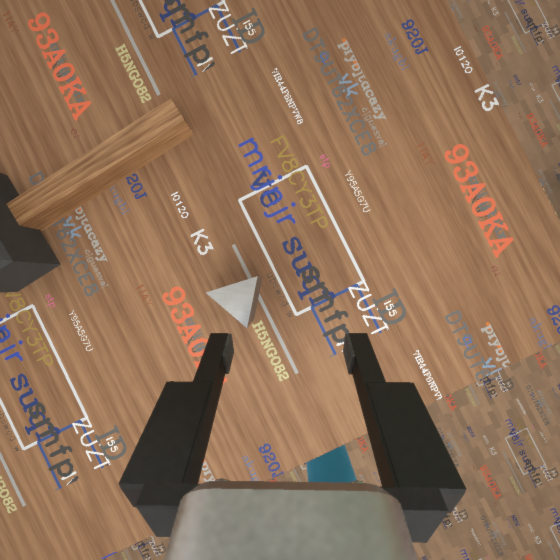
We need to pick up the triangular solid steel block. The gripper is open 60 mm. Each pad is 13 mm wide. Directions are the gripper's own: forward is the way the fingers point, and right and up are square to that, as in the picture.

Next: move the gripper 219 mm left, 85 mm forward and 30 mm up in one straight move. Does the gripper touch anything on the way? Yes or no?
Yes

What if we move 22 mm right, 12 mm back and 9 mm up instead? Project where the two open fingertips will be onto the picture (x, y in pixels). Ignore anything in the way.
(271, 345) and (396, 345)

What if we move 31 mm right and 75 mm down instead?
(289, 424) and (378, 424)

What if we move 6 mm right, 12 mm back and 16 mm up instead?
(236, 335) and (364, 335)

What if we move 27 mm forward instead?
(240, 312) and (335, 312)

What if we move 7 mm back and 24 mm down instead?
(235, 382) and (341, 383)

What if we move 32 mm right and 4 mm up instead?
(291, 337) and (405, 337)

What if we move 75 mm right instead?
(371, 342) and (485, 342)
